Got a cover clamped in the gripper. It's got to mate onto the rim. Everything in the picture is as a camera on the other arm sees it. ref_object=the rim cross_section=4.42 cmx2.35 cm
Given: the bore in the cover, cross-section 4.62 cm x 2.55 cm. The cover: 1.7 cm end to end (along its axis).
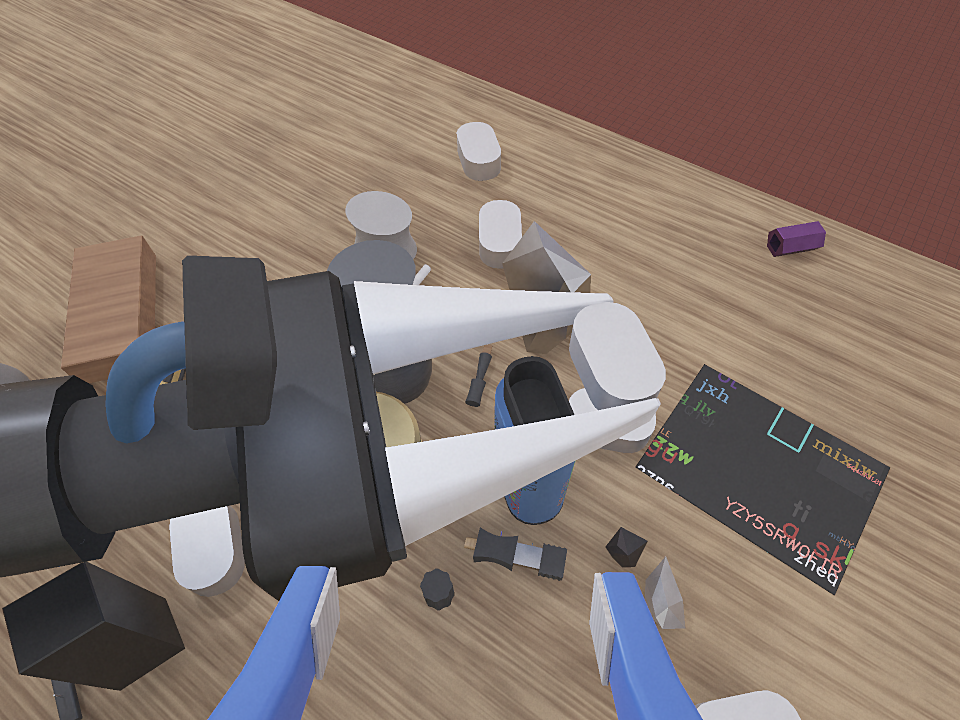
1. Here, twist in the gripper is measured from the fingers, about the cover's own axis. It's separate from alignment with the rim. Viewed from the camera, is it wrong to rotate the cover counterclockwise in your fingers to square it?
Yes

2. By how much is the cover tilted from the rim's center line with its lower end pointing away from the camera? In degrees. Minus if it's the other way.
-1

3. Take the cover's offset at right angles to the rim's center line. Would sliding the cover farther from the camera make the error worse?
Yes

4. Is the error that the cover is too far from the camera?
Yes

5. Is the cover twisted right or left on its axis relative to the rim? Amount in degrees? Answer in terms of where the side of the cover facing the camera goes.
Left, 1 degree
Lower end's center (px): (611, 370)
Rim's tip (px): (539, 398)
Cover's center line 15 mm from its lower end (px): (617, 351)
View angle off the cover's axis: 34 degrees
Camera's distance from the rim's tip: 26.8 cm
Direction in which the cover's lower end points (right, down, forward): [0.01, 0.55, 0.83]
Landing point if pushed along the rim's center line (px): (610, 372)
